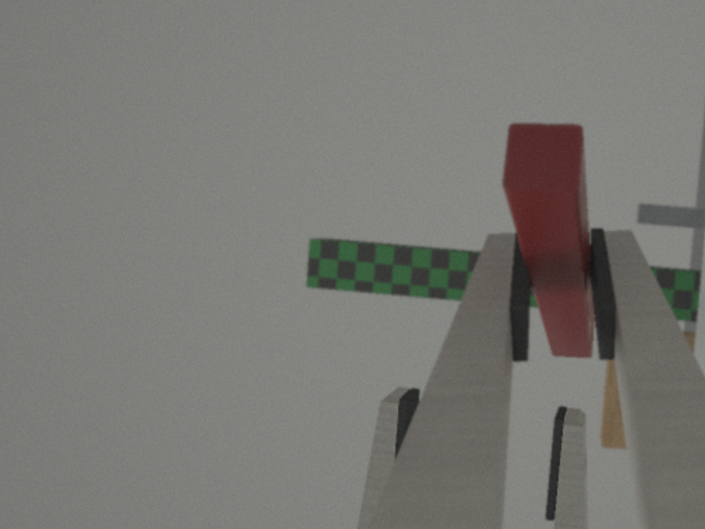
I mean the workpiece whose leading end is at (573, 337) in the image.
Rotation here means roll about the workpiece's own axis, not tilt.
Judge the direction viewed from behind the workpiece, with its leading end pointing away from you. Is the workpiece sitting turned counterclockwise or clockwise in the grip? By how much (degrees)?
clockwise, 5.5 deg
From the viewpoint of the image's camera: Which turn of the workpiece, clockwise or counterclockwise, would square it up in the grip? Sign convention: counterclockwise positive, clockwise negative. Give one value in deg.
+5.5
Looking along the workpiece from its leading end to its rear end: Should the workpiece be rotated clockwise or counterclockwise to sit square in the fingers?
clockwise
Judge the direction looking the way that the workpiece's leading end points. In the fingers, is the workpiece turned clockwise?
yes
